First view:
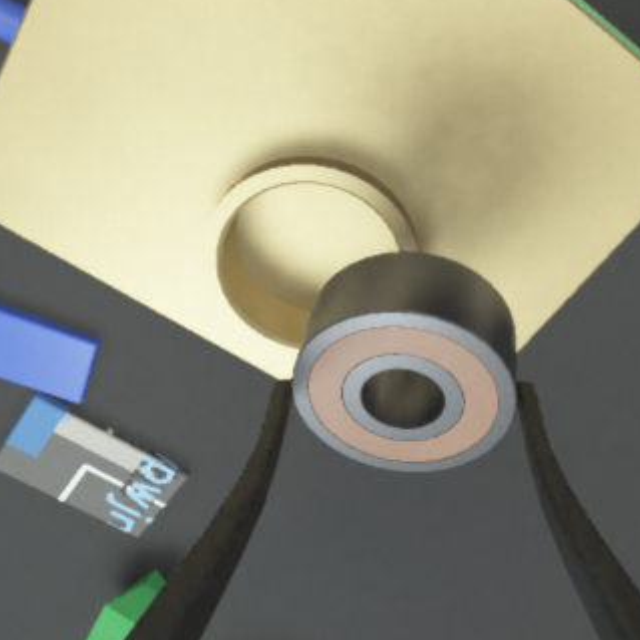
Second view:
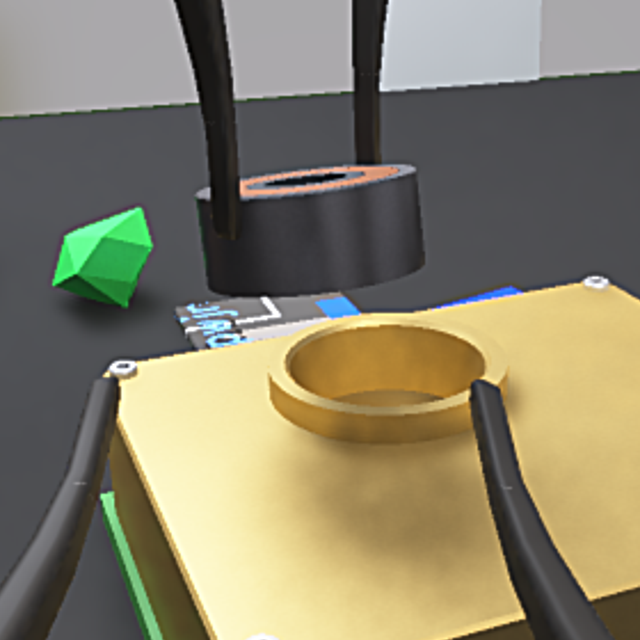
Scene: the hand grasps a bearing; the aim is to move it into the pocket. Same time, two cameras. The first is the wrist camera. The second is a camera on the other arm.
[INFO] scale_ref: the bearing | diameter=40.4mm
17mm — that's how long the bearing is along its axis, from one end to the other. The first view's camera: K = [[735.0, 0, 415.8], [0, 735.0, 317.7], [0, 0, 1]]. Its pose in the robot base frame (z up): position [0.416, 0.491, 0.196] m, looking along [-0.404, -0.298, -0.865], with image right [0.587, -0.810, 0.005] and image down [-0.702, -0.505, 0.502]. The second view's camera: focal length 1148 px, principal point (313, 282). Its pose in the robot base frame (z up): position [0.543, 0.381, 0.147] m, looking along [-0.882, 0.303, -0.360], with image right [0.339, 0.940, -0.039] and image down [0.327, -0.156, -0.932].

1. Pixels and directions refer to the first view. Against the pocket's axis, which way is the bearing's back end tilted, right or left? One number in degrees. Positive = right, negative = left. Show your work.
Leading end at (412, 336)
10 mm back along its center line: (406, 371)
If it were straight, that would be at (412, 365)
The difference has a component of 4.0 px left
At about 5.39 px/mm, that's 4.0 / 5.39 = 0.7 mm
Its back end leans asin(0.7 / 10) = 4° that way, so its leading end points right
Final answer: -4
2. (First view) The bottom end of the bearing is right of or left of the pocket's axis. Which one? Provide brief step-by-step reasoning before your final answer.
Leading end at (412, 336), pocket at (310, 271)
Gap along the axis ≈ 26.7 mm
Pushed straight in, it lands at (412, 275)
Its miss has a component of 101.0 px right
Scale that way ≈ 4.42 px/mm
Offset = 101.0 / 4.42 = 22.9 mm
Final answer: right
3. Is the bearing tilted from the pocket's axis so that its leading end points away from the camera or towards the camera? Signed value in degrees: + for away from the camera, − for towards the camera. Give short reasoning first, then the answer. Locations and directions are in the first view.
Leading end at (412, 336)
10 mm back along its center line: (406, 371)
If it were straight, that would be at (412, 365)
The difference has a component of 7.9 px away from the camera
At about 4.51 px/mm, that's 7.9 / 4.51 = 1.8 mm
Its back end leans asin(1.8 / 10) = 10° that way, so its leading end points towards the camera
Final answer: -10
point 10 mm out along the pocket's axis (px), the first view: (305, 292)
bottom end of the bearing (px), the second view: (316, 272)
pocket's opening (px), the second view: (387, 359)
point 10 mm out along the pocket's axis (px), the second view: (386, 314)
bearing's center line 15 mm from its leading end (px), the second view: (307, 192)
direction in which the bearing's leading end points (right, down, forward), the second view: [0.11, 0.98, 0.19]
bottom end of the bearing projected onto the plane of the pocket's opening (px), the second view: (321, 401)
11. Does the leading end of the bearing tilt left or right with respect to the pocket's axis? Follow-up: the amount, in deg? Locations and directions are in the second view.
right, 5 degrees
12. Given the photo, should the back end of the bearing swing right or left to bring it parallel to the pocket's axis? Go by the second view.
right
